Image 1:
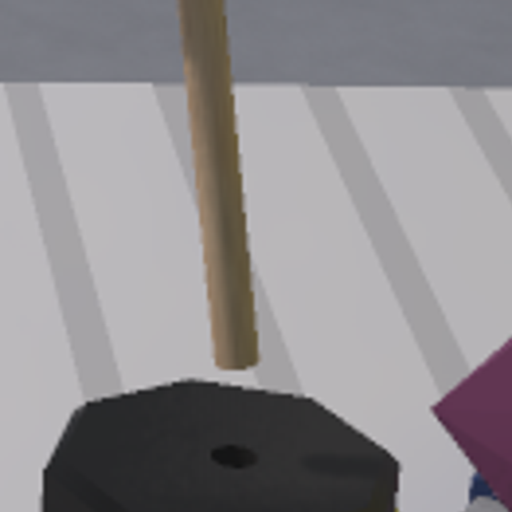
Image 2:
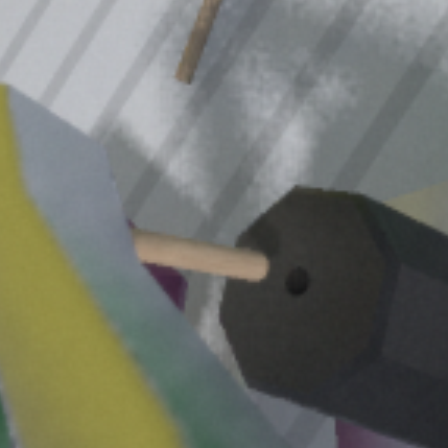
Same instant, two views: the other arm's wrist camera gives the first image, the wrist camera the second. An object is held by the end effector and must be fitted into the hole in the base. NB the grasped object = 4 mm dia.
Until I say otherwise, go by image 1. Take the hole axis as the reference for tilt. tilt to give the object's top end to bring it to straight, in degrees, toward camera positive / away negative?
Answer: +3°
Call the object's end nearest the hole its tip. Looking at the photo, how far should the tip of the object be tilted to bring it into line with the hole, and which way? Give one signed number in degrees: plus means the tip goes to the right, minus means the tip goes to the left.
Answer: -10°
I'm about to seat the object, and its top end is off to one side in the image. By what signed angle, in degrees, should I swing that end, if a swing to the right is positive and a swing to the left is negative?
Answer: 10°
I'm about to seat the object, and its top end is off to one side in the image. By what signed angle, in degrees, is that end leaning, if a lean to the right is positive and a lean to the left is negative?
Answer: -10°
